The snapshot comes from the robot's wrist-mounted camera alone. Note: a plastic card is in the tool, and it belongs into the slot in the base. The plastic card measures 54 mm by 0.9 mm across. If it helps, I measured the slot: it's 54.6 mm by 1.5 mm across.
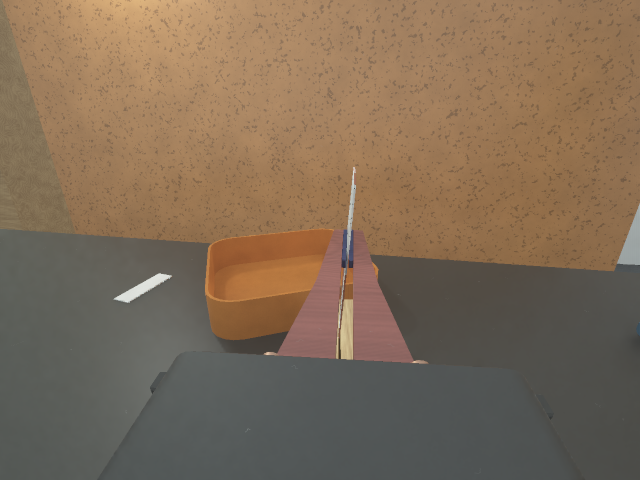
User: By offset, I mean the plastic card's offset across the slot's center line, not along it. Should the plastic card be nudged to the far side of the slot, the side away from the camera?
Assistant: No
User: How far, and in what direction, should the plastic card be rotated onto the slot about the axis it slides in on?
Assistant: 3 degrees counterclockwise
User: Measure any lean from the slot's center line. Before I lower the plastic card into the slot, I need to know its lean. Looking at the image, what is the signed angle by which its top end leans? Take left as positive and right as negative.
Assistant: -4°
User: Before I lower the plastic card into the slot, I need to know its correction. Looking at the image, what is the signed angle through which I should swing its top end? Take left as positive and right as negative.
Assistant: 4°
